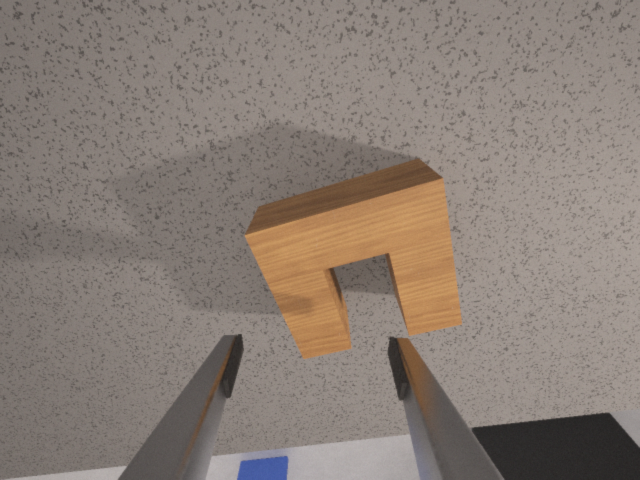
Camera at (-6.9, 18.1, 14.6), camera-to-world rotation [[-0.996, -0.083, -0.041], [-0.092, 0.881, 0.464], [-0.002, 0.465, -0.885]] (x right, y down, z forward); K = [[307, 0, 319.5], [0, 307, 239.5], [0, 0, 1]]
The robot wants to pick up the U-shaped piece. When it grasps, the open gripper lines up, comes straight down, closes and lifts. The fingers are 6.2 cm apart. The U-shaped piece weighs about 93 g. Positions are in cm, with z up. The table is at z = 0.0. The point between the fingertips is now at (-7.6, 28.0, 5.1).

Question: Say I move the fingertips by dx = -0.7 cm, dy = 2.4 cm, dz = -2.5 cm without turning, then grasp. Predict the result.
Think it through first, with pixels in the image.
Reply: Open fingertips: (268, 338) and (383, 340)
Their height above the table: 2.5 cm
Way in: clear.
The fingers overlap it by 0.7 cm from their tips.
Width at the pads: 2.7 cm
Once gripped, the pads press on it about 10° from head-on.
Weight: about 93 g
Center of mass: (356, 257), 4.9 cm horizontally from the middle of where it's gripped
The pads can hold that.
Answer: It's held firmly, and lifts cleanly.
